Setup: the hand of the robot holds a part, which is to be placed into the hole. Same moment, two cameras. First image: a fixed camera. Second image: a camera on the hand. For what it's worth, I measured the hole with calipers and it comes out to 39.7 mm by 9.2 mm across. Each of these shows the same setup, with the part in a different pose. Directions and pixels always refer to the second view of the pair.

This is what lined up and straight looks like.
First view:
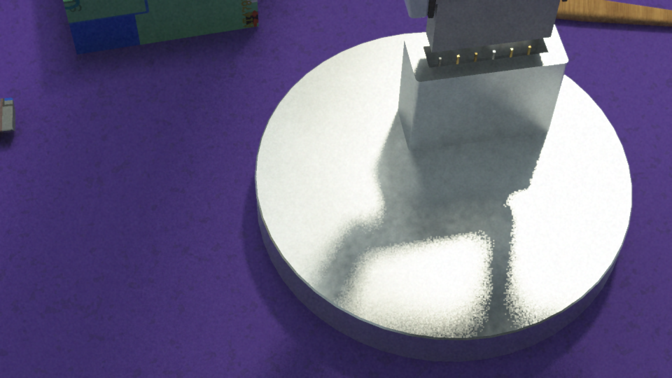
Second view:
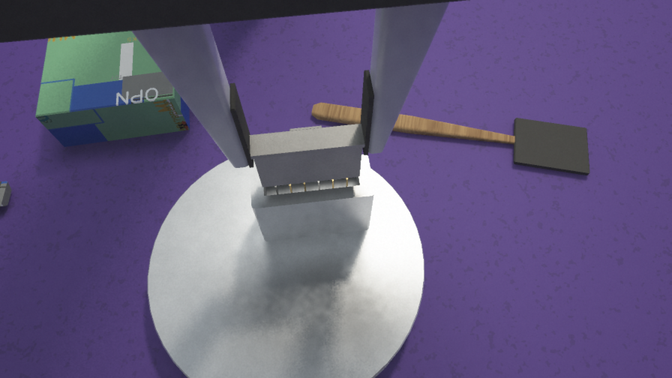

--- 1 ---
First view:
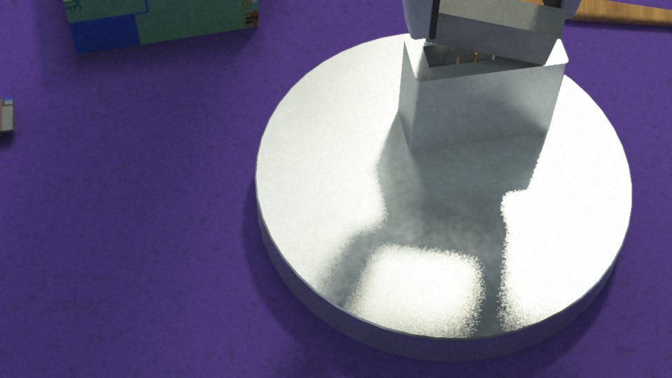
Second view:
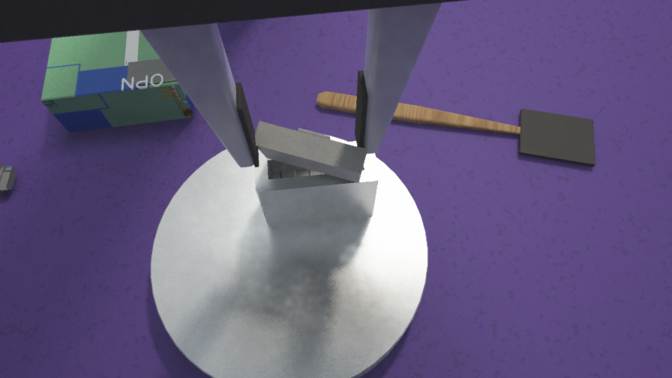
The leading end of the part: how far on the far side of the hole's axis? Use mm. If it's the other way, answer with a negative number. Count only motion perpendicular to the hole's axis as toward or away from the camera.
0.0
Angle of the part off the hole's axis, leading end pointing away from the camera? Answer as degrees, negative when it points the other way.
19
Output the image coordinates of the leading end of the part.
[315, 160]
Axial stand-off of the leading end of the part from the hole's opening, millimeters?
3.6 mm
